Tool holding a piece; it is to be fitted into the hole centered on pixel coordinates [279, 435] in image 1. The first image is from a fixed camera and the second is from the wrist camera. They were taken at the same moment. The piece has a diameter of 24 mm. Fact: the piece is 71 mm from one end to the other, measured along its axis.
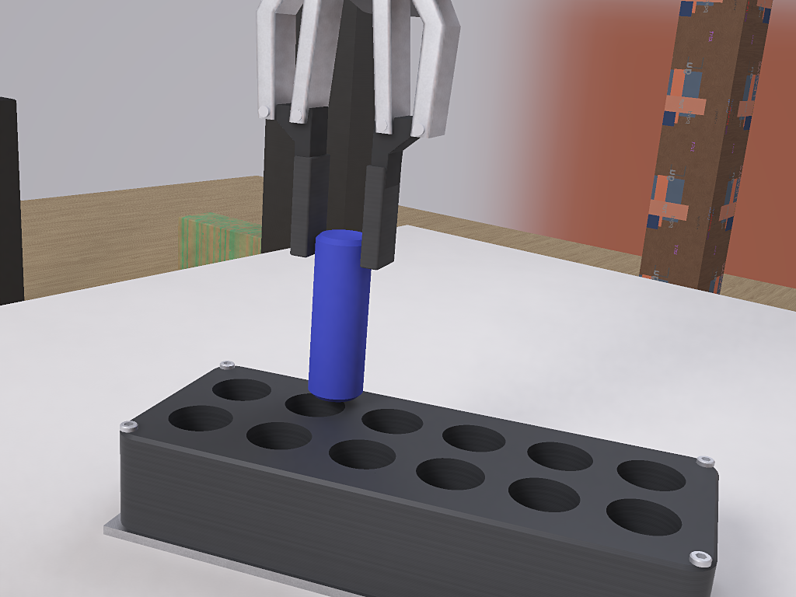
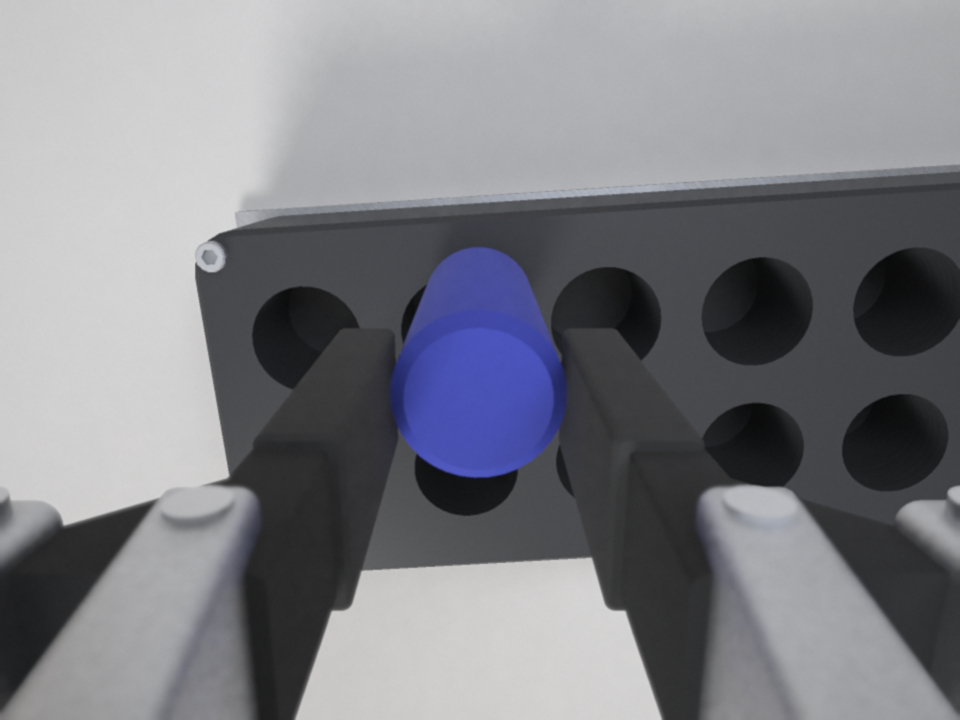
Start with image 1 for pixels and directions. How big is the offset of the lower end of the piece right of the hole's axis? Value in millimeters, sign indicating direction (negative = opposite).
22.3

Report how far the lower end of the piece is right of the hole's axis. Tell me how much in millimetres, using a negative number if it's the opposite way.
22.3

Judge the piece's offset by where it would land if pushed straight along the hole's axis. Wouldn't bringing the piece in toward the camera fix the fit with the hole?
Yes
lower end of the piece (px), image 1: (335, 393)
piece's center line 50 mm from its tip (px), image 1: (342, 282)
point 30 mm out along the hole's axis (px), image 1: (282, 364)
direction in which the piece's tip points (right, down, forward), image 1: [-0.07, 0.96, 0.28]
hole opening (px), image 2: (466, 468)
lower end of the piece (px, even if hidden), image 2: (478, 299)
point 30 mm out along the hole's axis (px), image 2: (463, 529)
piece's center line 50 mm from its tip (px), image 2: (478, 358)
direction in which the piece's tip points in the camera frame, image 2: [0.00, -0.27, 0.96]
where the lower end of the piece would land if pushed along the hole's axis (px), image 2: (478, 296)
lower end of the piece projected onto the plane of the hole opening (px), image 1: (334, 401)
